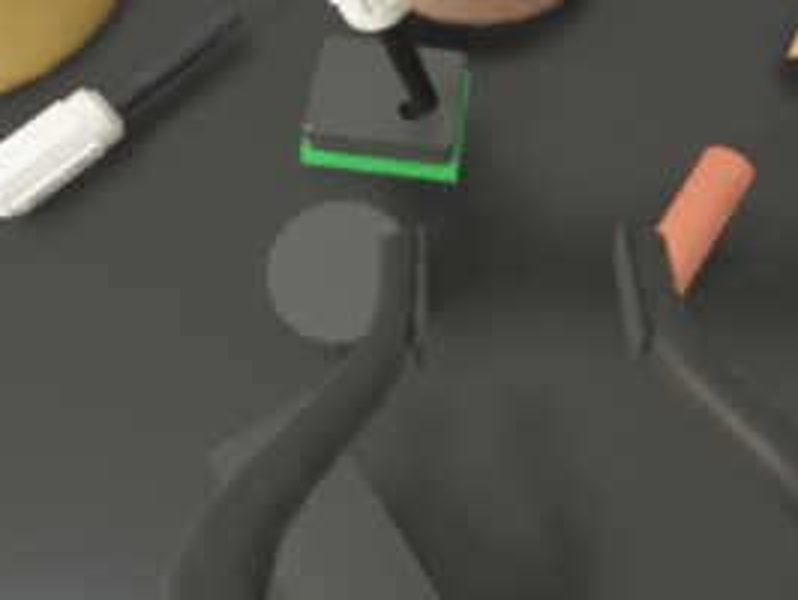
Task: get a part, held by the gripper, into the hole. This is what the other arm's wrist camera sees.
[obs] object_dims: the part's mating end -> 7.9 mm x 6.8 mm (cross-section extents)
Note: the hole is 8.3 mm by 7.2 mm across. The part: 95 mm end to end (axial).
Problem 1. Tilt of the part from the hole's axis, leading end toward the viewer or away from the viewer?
Away

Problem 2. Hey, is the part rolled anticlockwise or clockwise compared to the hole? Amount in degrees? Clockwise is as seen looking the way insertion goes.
Unclear from this view: somewhere between 7 degrees clockwise and 27 degrees anticlockwise. A closer look or another angle would help.

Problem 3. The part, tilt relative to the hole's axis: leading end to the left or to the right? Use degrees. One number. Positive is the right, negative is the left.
+14

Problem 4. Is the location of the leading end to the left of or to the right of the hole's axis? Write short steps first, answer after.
Leading end at (427, 104), hole at (411, 108)
Gap along the axis ≈ 4.0 mm
Pushed straight in, it lands at (427, 112)
Its miss has a component of 16.5 px to the right
Scale that way ≈ 3.27 px/mm
Offset = 16.5 / 3.27 = 5.0 mm
Answer: Right

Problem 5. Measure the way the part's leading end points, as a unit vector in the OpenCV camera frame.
[0.19, 0.34, 0.92]

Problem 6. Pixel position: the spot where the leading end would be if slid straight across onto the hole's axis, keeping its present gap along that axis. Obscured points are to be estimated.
(410, 100)
